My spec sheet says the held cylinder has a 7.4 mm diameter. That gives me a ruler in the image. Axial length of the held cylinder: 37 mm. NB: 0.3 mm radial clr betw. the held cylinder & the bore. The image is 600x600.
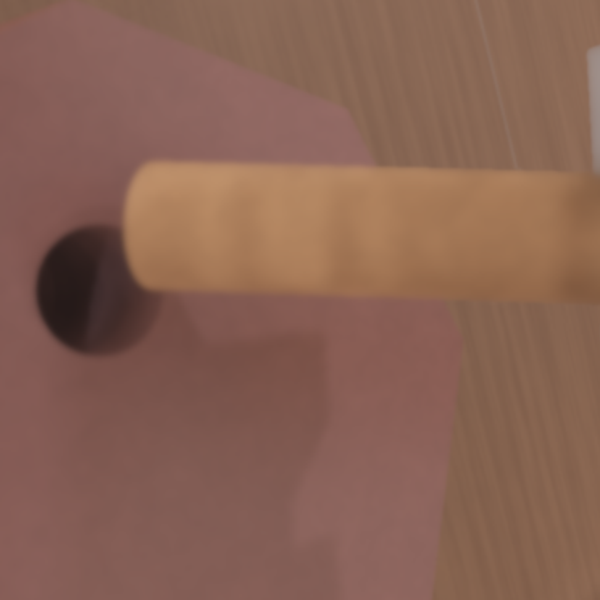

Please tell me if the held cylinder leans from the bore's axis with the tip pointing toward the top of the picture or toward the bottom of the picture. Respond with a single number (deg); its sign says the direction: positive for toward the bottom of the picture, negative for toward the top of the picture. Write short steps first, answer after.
Tip at (155, 225)
20 mm back along its center line: (497, 235)
If it were straight, that would be at (387, 202)
The difference has a component of 36.9 px toward the bottom of the picture
At about 19.32 px/mm, that's 36.9 / 19.32 = 1.9 mm
Its back end leans asin(1.9 / 20) = 5° that way, so its tip points toward the top of the picture
Answer: -5

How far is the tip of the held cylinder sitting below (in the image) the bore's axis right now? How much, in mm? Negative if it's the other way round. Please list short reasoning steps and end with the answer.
Tip at (155, 225), bore at (101, 290)
Gap along the axis ≈ 4.5 mm
Pushed straight in, it lands at (114, 229)
Its miss has a component of 59.7 px toward the top of the picture
Scale that way ≈ 16.66 px/mm
Offset = 59.7 / 16.66 = 3.6 mm
Answer: -3.6

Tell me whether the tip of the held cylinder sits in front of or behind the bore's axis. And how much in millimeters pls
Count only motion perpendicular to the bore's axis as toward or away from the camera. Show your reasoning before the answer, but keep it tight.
Tip at (155, 225), bore at (101, 290)
Gap along the axis ≈ 4.5 mm
Pushed straight in, it lands at (114, 229)
Its miss has a component of 18.1 px away from the viewer
Scale that way ≈ 15.89 px/mm
Offset = 18.1 / 15.89 = 1.1 mm
Answer: 1.1 mm behind

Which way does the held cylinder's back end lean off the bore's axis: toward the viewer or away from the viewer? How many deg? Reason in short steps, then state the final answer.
If it were straight, the held cylinder would be seen about 31° from end-on
It's seen about 65° from end-on
Its back end leans 65 - 31 = 34° away from the viewer, so its tip points toward the viewer
Answer: 34° away
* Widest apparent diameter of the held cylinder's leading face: 127 px
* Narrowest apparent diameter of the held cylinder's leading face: 57 px
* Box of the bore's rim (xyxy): [35, 223, 162, 356]
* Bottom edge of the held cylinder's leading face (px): (154, 289)
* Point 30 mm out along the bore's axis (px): (460, 277)
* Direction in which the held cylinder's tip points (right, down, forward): [-1.00, -0.03, 0.06]
